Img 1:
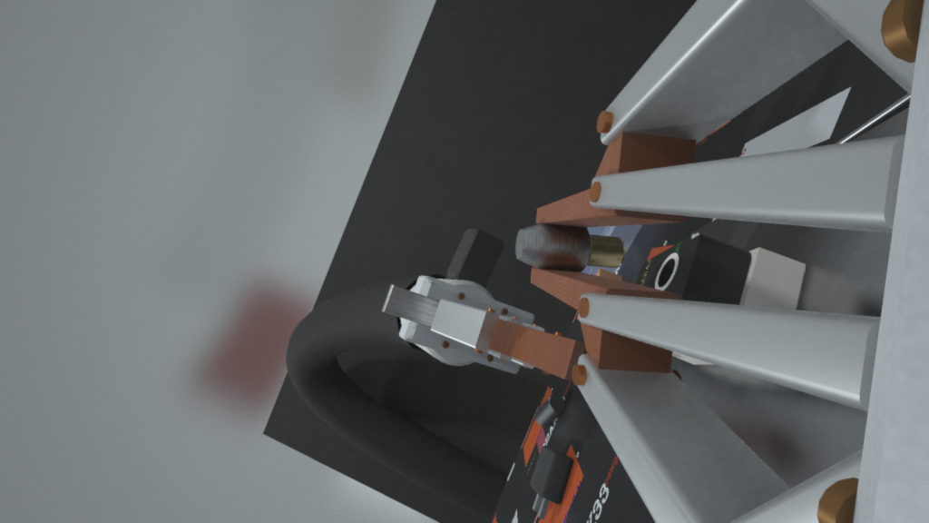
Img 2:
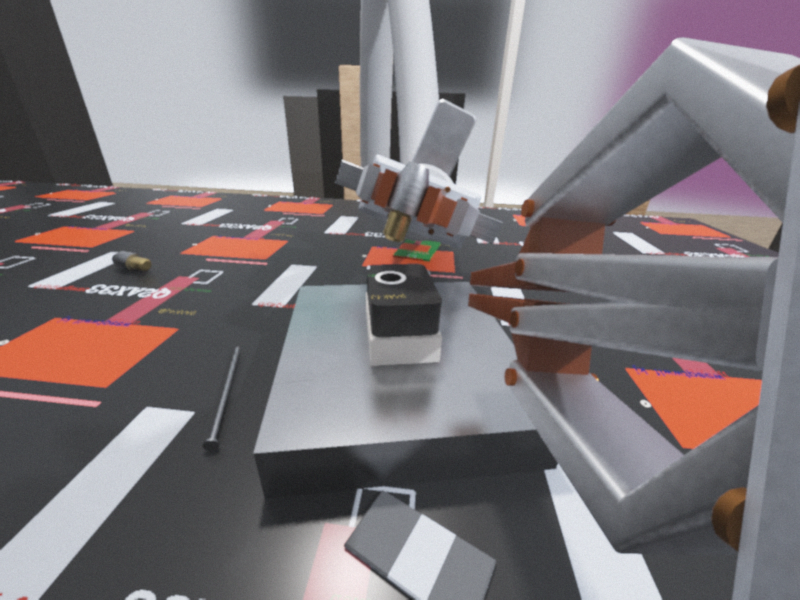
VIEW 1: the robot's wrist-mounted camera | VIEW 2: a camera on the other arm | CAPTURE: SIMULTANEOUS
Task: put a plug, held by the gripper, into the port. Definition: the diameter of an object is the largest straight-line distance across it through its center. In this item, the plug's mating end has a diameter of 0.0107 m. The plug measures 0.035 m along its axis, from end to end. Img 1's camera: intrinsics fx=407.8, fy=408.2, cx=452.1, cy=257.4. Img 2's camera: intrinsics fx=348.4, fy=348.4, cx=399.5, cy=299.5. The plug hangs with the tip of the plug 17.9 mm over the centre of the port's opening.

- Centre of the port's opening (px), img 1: (666, 272)
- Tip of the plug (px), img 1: (620, 252)
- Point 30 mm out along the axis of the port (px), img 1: (583, 241)
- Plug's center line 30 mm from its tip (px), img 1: (535, 245)
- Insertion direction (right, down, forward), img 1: [0.92, 0.37, -0.13]
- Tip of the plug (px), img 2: (392, 239)
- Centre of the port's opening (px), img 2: (390, 277)
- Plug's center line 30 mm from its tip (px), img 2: (414, 177)
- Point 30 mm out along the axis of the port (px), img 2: (391, 216)
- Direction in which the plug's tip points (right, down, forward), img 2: [-0.35, 0.90, 0.26]
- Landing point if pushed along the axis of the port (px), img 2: (391, 274)
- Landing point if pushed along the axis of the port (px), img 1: (671, 272)
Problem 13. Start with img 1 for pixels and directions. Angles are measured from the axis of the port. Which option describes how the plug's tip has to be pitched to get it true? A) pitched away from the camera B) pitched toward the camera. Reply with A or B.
B
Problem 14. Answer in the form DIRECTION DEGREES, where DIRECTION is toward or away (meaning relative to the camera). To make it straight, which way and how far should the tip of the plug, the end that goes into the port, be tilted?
toward 16
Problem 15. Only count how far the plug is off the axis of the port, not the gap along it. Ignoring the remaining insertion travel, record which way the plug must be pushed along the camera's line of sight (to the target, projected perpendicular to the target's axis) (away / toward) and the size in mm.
Away, 4 mm
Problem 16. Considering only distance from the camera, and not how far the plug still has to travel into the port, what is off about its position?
It is too close to the camera
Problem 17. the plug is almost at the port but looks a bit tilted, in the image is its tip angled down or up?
its tip is angled up.
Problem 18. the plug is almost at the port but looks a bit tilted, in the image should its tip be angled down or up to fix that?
its tip should be angled down.
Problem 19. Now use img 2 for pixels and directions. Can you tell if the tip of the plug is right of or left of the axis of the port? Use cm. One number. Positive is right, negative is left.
0.0
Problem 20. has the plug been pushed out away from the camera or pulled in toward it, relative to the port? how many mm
pushed out away from the camera, 4 mm
